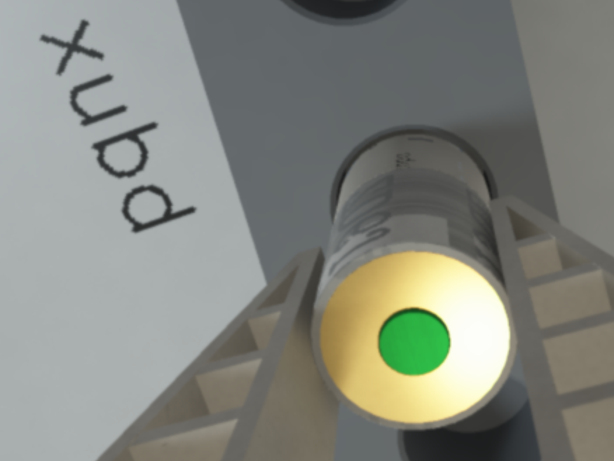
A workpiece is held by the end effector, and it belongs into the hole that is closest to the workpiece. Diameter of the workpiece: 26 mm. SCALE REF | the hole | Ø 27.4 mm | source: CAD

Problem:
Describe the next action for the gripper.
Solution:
It's lined up and straight, so push it straight in.
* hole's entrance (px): (414, 206)
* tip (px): (414, 205)
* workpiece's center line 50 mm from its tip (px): (414, 339)
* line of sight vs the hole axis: 19°
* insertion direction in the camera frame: [0.00, -0.28, 0.96]
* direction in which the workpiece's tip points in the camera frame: [0.00, -0.28, 0.96]
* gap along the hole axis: 0 mm
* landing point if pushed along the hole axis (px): (414, 205)
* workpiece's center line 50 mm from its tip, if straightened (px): (413, 339)
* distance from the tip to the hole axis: 0 mm
